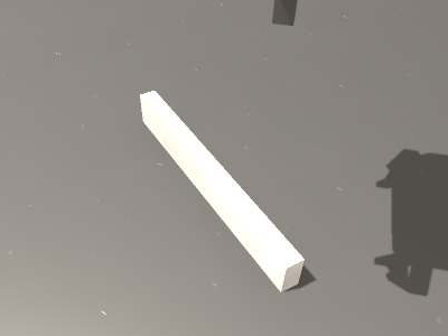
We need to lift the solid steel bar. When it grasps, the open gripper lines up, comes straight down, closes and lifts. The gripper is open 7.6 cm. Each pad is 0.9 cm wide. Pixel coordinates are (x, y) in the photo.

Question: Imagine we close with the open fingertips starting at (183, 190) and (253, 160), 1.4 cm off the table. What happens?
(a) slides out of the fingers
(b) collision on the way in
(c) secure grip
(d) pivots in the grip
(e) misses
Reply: c
